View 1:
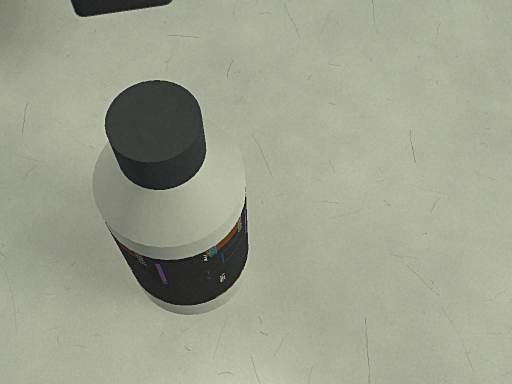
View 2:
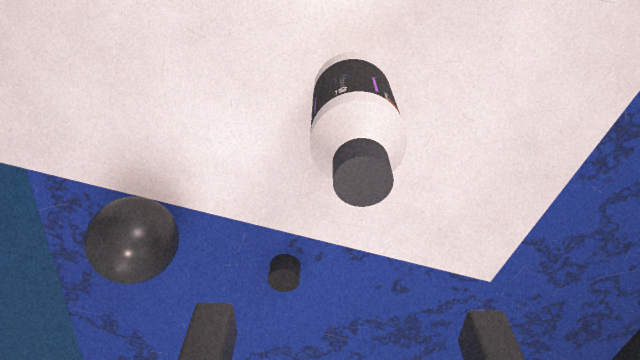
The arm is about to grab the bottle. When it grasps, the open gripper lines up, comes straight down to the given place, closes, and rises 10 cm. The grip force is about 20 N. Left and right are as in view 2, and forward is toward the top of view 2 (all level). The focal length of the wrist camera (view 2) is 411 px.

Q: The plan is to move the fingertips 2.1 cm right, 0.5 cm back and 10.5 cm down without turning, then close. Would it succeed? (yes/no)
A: yes

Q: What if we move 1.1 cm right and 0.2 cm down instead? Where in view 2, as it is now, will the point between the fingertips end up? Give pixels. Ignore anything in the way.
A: (385, 316)

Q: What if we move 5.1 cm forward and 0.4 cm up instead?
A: (358, 184)

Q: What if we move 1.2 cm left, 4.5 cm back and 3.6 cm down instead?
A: (313, 320)

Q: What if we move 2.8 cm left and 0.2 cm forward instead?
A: (251, 317)

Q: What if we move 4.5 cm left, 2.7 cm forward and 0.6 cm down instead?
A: (182, 237)

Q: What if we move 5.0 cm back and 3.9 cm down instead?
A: (340, 321)

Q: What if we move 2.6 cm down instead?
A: (345, 258)

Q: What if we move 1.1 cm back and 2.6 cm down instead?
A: (344, 280)
